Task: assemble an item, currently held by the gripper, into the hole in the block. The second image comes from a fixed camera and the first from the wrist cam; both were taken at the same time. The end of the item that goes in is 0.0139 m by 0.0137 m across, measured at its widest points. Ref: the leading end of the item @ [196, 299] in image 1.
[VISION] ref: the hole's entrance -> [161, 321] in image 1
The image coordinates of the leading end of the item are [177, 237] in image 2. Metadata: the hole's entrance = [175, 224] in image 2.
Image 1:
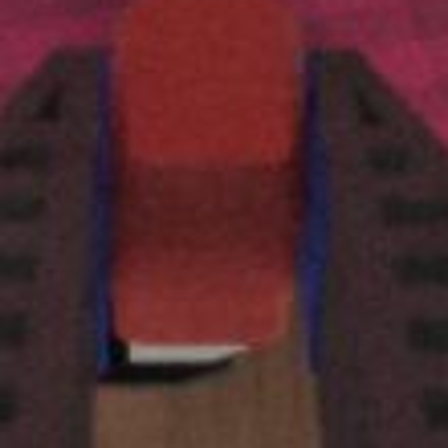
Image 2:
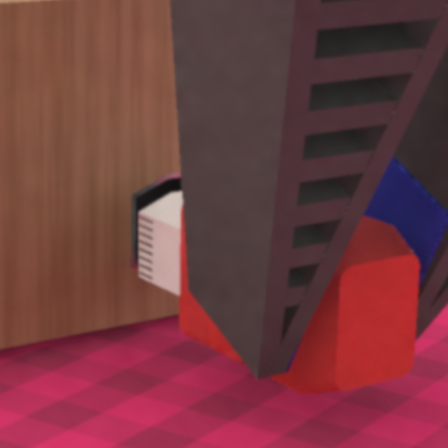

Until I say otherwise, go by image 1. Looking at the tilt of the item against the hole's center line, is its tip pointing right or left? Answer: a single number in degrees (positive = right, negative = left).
0
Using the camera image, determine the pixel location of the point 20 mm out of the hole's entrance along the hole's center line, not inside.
[161, 242]
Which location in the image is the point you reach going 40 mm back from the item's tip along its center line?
[207, 106]
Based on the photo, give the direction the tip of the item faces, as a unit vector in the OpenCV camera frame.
[0.00, 0.51, 0.86]
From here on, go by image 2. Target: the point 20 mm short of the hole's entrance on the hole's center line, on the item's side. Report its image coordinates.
[253, 256]
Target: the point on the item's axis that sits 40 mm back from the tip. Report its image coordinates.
[352, 311]
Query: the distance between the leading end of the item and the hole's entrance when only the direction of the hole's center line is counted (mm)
6 mm
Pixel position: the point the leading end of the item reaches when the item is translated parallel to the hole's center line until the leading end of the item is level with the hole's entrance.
[154, 227]
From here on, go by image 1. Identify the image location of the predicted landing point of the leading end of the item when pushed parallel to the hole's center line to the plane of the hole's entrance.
[195, 322]
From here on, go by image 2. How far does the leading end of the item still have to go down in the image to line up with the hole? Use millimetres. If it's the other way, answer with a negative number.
-2
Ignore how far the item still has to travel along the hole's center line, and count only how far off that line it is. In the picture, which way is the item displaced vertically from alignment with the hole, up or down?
Down
